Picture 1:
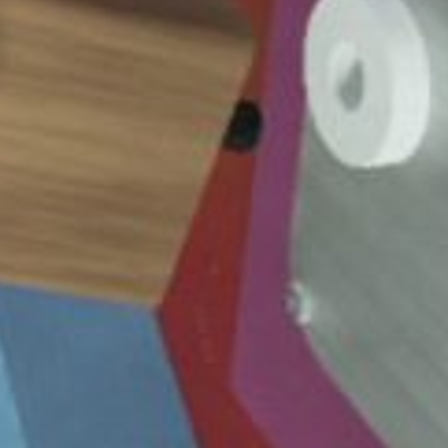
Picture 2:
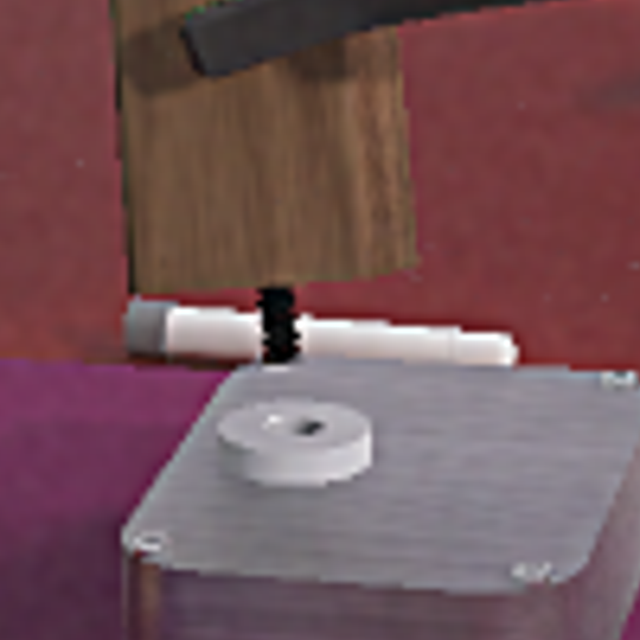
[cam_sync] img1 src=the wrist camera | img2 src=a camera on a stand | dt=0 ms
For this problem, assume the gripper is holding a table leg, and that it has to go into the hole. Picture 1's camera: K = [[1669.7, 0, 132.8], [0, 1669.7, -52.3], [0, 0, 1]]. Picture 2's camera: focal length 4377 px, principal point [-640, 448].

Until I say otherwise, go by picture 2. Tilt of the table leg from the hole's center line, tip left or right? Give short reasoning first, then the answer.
Tip at [282, 362]
30 mm back along its center line: [264, 138]
If it were straight, that would be at [280, 147]
The difference has a component of 15.9 px left
At about 7.74 px/mm, that's 15.9 / 7.74 = 2.1 mm
Its back end leans asin(2.1 / 30) = 4° that way, so its tip points right
Final answer: Right
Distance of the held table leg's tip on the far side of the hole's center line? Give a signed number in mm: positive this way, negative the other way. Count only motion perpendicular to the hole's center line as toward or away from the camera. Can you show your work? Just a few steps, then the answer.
Picture 2: tip at [282, 362], hole at [293, 426]
Picture 1: tip at [253, 128], hole at [346, 77]
Let g be the gap along the axis, d the offset away from picture 2's camera, and s the offset to the right in picture 2
s ≈ -1.5 mm
In picture 2 it looks 8.4 mm out along the axis: 0.94 g + 0.35 d = 8.4
In picture 1 it looks 4.6 mm across the axis (down is positive): -0.96 d + 0.28 s = 4.6
Solving: g = 10.9 mm, d = -5.2 mm
Final answer: -5.2
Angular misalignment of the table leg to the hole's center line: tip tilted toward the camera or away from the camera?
Toward
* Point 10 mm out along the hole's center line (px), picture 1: [267, 86]
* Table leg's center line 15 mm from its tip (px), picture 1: [130, 103]
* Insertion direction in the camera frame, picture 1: [0.93, -0.07, 0.37]
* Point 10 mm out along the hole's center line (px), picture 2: [293, 356]
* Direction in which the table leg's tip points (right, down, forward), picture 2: [0.09, 0.99, 0.06]
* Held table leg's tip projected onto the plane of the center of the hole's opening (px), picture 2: [282, 439]
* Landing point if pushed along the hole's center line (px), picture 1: [339, 118]
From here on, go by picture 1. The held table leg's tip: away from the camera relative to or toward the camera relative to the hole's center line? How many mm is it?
2.9 mm away
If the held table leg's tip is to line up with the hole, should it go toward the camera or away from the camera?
Toward
